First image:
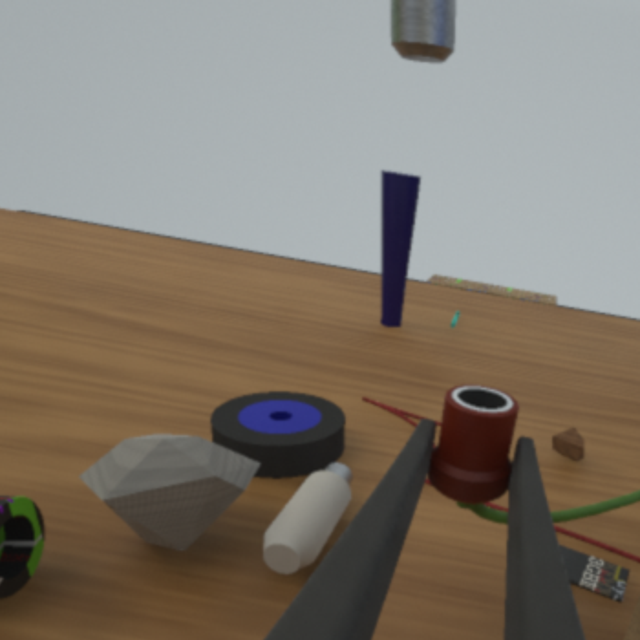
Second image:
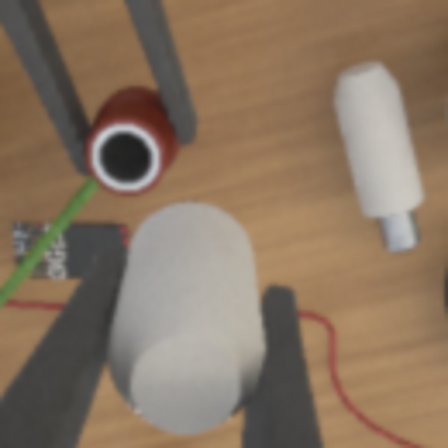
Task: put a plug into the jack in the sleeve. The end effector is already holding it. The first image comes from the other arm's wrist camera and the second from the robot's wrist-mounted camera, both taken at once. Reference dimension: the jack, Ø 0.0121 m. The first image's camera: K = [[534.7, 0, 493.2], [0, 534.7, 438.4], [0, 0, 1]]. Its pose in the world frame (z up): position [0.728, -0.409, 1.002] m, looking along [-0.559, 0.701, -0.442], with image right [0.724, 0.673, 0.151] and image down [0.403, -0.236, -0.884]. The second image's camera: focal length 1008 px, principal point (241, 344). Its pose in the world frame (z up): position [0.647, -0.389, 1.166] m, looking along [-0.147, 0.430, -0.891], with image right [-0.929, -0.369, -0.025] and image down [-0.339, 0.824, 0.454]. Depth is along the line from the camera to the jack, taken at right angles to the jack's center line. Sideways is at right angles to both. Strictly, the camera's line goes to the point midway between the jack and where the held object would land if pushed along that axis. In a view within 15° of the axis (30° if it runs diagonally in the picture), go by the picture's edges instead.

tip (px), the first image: (422, 59)
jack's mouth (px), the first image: (482, 398)
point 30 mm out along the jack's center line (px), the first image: (505, 268)
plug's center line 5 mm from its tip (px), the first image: (423, 24)
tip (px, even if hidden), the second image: (192, 234)
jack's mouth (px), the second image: (125, 158)
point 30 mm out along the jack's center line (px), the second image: (103, 204)
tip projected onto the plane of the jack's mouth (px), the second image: (217, 125)
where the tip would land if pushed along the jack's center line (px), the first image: (393, 383)
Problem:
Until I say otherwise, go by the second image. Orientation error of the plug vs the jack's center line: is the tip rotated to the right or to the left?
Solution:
left
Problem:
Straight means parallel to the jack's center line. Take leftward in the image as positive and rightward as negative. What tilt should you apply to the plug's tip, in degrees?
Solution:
-2.5°
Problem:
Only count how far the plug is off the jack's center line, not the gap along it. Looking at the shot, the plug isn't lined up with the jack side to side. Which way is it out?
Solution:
Right
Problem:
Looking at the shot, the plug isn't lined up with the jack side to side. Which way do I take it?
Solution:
Left
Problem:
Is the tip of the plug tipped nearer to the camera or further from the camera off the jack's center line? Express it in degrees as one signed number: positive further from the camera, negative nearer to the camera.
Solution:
+5.0
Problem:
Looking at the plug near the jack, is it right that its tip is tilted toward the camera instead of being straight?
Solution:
No
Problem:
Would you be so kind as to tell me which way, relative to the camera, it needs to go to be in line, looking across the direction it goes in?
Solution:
Away from the camera
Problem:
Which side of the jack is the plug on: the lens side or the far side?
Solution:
the lens side
